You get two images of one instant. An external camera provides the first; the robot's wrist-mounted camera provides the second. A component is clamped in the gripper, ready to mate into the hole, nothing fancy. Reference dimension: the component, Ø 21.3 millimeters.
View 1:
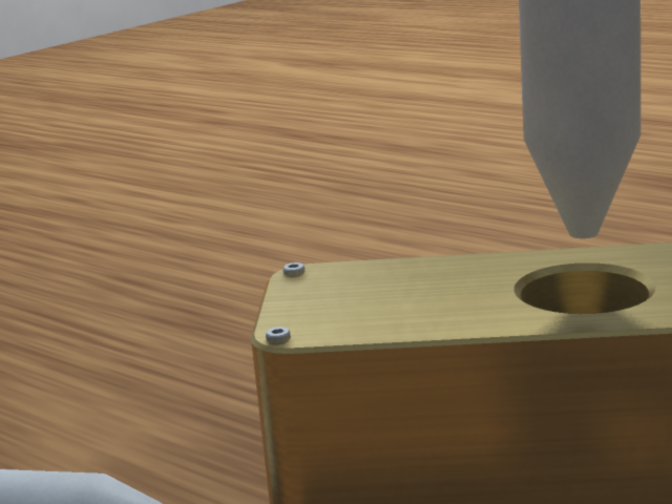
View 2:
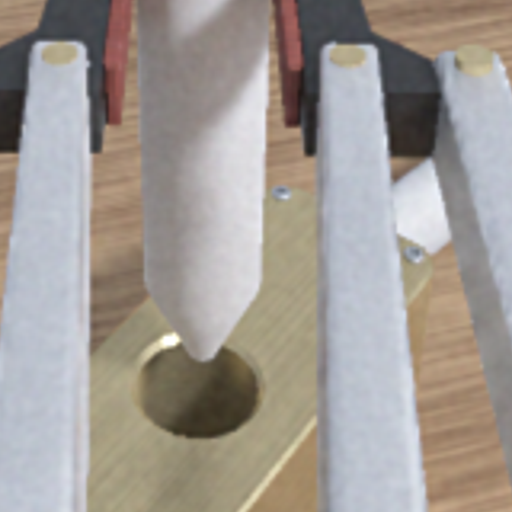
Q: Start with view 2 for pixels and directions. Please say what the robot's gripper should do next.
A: It's lined up and straight, so slide it straight in.
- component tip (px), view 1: [583, 234]
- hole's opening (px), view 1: [584, 287]
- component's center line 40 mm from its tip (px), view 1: [579, 22]
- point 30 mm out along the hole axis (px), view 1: [581, 134]
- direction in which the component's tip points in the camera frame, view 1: [0.08, 0.94, 0.33]
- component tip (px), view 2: [201, 350]
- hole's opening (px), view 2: [197, 383]
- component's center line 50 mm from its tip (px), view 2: [202, 142]
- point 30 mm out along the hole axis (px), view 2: [197, 270]
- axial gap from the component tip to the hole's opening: 10.3 mm
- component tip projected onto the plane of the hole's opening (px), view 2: [201, 387]
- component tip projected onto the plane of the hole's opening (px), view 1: [584, 284]
